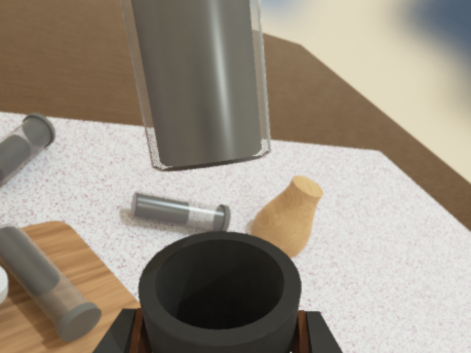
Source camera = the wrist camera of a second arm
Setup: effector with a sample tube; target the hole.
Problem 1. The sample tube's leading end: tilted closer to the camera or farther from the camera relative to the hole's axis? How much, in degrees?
Closer, 24°
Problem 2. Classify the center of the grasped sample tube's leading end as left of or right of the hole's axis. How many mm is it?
Left, 1 mm
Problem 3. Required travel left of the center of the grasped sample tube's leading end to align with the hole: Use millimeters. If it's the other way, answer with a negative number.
-1
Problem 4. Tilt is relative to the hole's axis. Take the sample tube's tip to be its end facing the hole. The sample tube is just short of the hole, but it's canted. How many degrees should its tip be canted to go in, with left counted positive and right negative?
+5°
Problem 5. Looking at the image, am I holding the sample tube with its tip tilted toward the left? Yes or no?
No
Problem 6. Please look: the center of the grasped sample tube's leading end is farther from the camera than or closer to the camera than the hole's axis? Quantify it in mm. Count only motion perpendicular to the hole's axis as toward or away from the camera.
Farther, 19 mm
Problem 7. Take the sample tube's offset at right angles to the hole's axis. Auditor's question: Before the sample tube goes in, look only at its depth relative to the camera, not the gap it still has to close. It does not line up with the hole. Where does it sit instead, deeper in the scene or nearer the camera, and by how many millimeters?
Deeper in the scene, 19 mm
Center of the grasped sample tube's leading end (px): (211, 163)
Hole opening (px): (219, 279)
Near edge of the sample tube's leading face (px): (209, 167)
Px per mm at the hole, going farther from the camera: 2.8
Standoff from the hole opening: 21 mm
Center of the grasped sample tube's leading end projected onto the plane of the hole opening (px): (214, 233)
